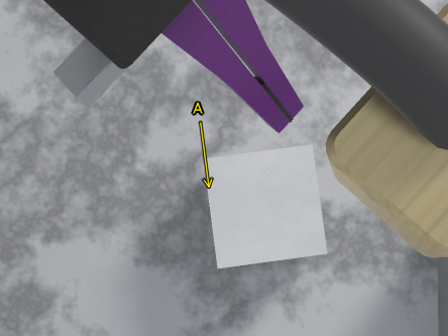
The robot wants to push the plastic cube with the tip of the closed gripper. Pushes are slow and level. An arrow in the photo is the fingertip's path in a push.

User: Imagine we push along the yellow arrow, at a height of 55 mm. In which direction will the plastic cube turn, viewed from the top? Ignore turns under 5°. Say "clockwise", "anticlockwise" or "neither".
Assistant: anticlockwise
